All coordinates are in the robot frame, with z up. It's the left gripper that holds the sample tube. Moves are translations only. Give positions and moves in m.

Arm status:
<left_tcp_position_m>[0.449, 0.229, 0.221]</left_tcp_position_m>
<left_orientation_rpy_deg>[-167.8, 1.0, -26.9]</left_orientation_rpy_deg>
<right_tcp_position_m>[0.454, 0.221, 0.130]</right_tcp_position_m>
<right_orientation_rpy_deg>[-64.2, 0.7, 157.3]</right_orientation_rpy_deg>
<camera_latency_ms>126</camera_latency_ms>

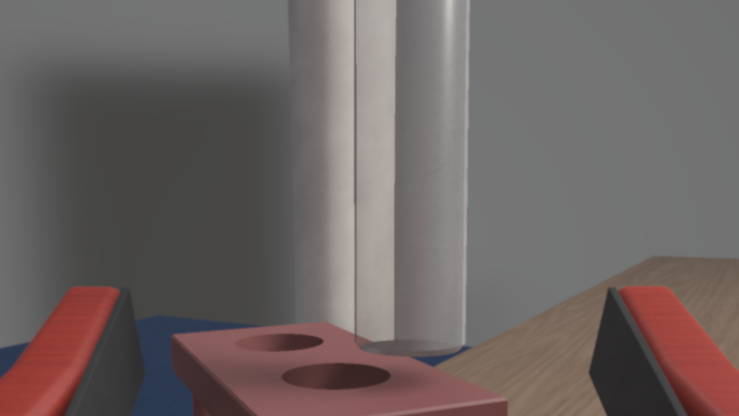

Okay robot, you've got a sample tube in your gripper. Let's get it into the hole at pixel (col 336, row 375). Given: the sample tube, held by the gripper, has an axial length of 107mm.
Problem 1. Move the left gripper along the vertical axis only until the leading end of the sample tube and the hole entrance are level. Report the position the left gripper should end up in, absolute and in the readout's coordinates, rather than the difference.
[0.449, 0.229, 0.216]
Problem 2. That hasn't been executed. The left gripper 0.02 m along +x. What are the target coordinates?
[0.469, 0.229, 0.221]
